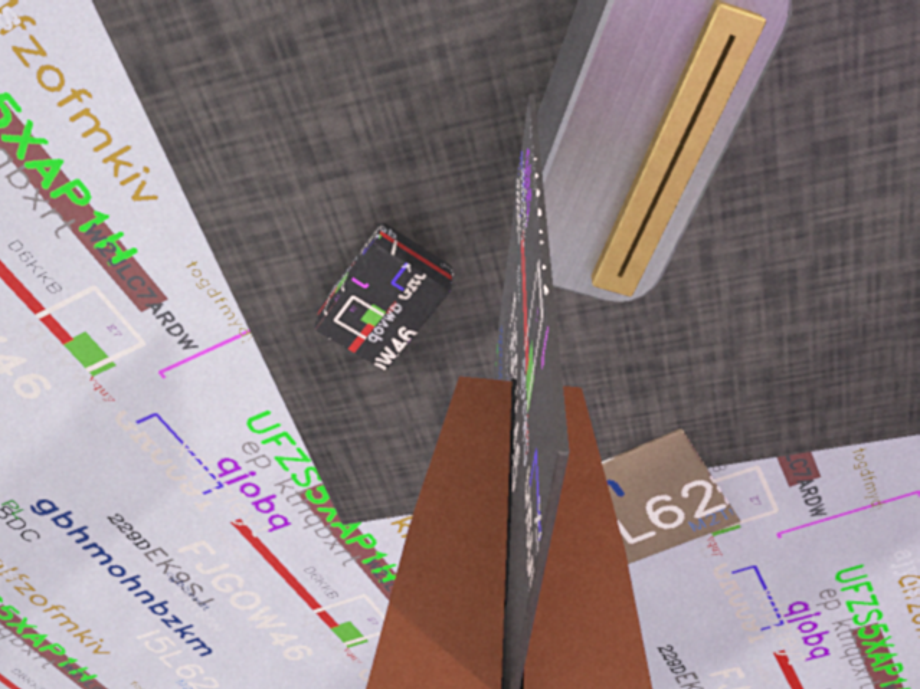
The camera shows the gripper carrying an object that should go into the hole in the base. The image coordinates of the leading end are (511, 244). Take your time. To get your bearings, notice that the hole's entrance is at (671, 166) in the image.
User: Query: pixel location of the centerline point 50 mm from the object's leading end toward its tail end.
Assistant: (514, 423)
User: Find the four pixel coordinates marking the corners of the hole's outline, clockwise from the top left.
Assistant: (727, 39), (733, 41), (623, 273), (618, 272)
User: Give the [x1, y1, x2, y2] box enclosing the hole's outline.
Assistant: [618, 39, 733, 273]
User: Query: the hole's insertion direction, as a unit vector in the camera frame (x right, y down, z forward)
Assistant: [0.04, -0.56, 0.83]
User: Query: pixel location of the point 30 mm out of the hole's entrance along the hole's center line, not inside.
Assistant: (699, 232)
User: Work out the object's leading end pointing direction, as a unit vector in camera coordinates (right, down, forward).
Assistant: [0.04, -0.56, 0.83]
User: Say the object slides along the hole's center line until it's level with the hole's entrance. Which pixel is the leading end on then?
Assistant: (510, 177)
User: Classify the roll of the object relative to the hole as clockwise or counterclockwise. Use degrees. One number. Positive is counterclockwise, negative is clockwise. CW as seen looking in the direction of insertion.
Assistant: 11.9
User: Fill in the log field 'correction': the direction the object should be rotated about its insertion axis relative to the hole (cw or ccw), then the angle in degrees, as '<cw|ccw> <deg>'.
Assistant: cw 11.9
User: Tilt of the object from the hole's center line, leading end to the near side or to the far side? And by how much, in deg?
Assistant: 0.0 degrees
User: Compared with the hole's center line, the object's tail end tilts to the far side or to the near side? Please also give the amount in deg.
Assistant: 0.0 degrees
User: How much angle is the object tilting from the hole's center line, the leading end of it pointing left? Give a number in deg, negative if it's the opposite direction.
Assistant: 0.0
